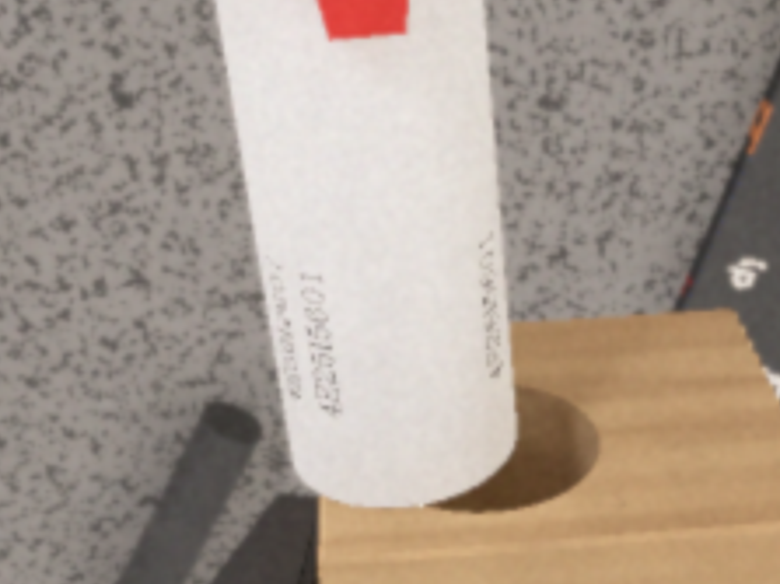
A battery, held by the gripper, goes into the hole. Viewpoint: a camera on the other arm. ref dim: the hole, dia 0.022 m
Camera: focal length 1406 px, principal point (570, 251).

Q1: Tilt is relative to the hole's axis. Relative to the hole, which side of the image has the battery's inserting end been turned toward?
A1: Right
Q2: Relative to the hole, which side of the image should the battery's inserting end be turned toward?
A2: Left
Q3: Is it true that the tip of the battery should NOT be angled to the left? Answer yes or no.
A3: no
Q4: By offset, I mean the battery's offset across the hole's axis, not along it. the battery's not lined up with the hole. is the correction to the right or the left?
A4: to the right
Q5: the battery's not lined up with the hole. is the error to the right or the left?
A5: to the left
